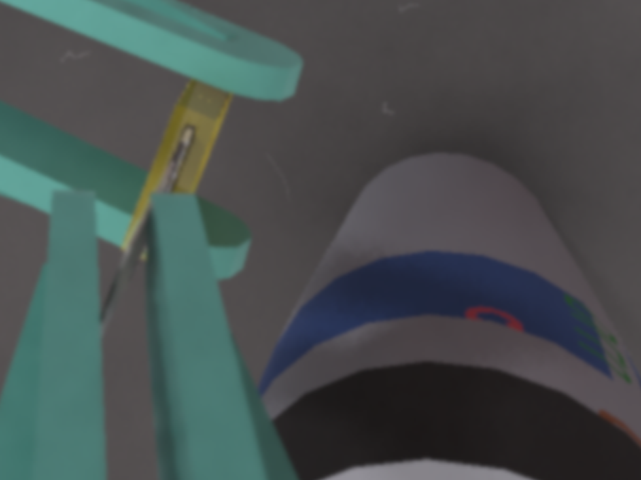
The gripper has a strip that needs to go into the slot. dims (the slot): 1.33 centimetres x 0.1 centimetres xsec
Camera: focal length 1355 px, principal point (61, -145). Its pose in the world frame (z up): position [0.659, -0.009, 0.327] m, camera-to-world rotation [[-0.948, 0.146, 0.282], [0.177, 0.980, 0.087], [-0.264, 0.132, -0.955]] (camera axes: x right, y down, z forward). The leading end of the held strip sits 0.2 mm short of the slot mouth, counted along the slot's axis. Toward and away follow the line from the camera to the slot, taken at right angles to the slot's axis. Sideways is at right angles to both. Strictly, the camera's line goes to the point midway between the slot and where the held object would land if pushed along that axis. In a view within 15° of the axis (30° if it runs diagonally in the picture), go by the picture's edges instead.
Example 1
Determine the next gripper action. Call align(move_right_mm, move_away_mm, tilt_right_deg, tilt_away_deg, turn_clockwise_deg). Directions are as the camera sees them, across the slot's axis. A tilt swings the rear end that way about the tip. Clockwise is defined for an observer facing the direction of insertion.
align(0.0, 0.1, 0, 0, 0)
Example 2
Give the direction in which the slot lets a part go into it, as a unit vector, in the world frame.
[0.02, 0.02, -1.00]
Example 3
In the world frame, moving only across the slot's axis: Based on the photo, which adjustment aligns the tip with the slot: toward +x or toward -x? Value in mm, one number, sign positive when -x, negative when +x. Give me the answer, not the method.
0.0
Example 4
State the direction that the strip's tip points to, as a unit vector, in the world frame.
[0.02, 0.02, -1.00]
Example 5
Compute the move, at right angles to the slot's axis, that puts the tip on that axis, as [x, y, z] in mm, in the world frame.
[0.0, 0.1, 0.0]
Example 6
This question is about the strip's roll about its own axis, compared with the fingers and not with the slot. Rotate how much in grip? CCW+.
+18°
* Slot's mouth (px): (168, 186)
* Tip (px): (168, 185)
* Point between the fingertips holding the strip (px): (119, 236)
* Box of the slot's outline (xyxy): [141, 125, 195, 246]
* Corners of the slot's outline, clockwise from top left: (185, 125), (195, 129), (150, 246), (141, 241)
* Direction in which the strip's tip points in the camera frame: [0.25, -0.11, 0.96]
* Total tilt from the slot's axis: 0°
